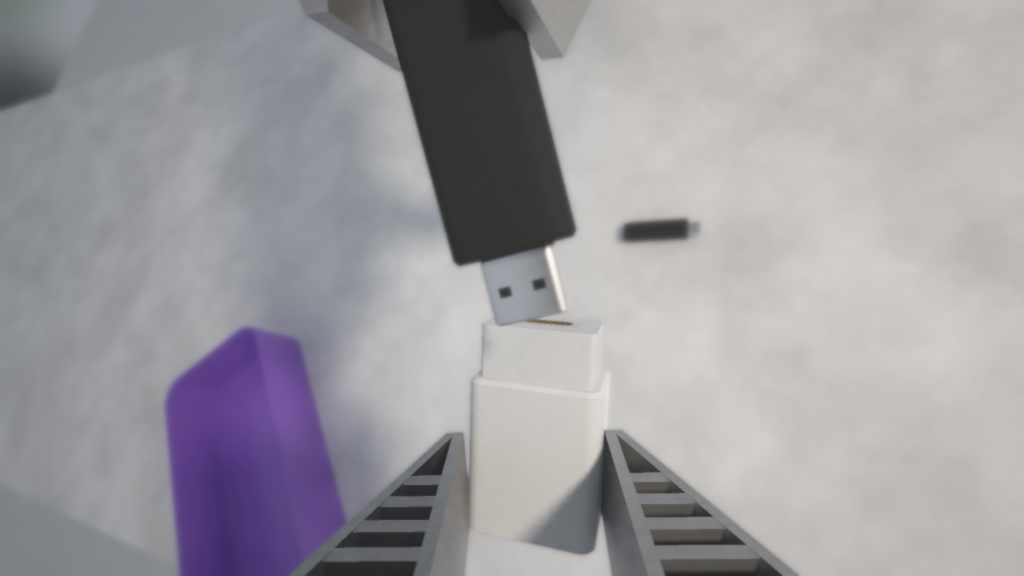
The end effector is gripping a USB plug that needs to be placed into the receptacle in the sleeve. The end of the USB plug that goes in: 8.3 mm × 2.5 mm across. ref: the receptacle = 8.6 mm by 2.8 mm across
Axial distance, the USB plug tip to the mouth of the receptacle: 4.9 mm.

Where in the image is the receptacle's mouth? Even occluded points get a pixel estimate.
[544, 322]
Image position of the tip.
[533, 318]
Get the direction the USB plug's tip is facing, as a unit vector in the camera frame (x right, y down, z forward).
[0.25, 0.97, 0.05]
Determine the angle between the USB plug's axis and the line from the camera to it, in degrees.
83 degrees
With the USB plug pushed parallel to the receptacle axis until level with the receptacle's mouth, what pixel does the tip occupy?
[531, 364]
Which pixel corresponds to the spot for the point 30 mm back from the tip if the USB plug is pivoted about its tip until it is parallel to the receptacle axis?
[545, 5]
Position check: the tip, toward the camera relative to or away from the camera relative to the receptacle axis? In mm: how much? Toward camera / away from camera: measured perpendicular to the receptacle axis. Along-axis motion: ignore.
Toward, 22.9 mm
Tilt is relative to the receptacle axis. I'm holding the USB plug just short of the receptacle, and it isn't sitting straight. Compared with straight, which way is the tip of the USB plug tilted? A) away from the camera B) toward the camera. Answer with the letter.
B
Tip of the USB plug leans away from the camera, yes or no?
No
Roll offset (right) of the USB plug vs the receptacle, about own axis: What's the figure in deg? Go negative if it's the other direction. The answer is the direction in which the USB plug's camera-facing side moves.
-2
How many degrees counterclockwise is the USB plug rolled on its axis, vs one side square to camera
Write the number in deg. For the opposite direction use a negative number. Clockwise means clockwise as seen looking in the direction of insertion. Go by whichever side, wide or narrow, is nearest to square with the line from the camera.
-18
